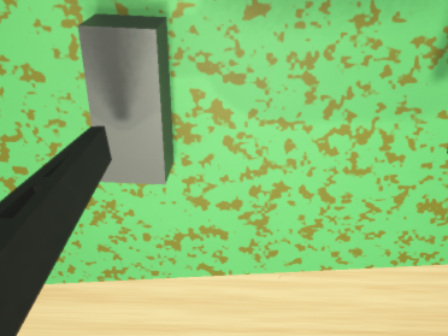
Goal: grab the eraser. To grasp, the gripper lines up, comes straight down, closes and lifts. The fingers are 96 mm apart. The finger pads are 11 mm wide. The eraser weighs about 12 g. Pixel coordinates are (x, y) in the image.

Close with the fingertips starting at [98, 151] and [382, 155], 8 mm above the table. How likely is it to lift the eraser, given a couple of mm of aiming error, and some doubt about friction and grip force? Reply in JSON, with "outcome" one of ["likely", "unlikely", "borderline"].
{"outcome": "borderline"}
